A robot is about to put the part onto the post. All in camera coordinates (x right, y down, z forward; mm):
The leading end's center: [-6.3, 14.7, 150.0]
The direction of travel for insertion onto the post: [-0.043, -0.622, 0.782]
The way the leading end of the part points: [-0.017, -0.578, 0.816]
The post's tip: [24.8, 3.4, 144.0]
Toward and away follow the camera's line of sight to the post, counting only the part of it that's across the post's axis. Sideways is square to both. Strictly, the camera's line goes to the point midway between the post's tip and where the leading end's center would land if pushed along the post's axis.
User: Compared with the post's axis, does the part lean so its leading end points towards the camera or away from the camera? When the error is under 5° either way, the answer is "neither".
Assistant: neither
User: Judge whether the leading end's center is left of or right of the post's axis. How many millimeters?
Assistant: left, 32.6 mm
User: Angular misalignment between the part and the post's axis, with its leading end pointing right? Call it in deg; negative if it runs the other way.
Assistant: +1
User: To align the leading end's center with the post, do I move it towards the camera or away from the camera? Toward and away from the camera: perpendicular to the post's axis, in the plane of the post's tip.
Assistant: towards
